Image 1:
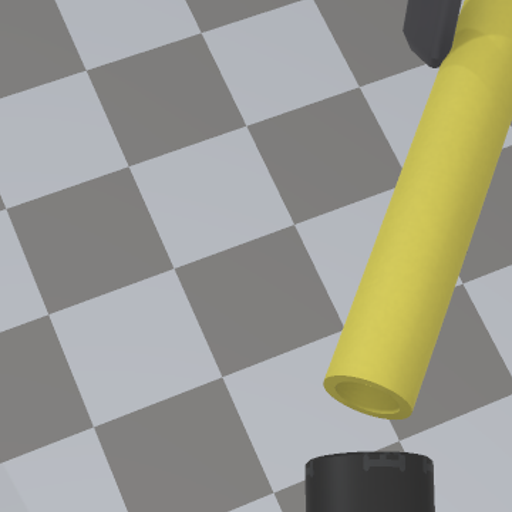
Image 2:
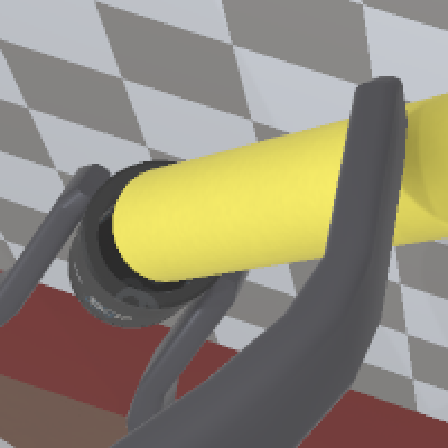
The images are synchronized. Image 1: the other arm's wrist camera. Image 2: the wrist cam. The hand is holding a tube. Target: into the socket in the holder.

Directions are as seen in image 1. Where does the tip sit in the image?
[367, 398]
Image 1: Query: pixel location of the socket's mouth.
[369, 461]
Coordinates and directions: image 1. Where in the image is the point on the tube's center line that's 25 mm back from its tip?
[431, 219]
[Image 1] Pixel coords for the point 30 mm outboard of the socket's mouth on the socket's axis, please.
[362, 212]
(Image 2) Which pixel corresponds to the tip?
[166, 224]
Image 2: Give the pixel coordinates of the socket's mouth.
[159, 233]
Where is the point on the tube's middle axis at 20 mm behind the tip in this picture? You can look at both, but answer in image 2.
[274, 202]
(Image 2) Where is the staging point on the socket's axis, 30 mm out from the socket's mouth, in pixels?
[191, 192]
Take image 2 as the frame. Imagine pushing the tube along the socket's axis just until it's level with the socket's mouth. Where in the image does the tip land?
[159, 233]
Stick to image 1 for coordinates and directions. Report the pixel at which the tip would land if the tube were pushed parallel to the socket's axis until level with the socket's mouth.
[369, 461]
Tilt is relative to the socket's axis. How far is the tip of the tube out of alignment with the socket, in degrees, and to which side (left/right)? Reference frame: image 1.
19.8 degrees, left
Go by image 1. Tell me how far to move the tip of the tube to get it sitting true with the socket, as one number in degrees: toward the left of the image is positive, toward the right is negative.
-19.8°
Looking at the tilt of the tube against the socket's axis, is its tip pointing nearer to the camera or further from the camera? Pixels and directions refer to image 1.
Nearer
